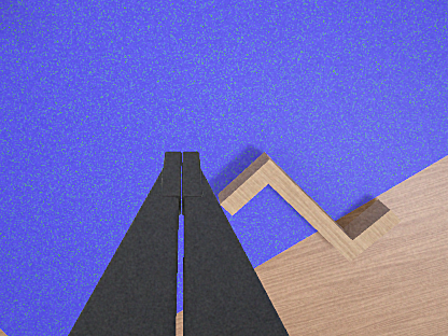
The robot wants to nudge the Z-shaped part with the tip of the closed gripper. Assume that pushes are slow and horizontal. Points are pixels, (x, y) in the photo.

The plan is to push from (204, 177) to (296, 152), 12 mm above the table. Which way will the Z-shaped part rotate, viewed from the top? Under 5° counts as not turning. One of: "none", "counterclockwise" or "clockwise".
clockwise
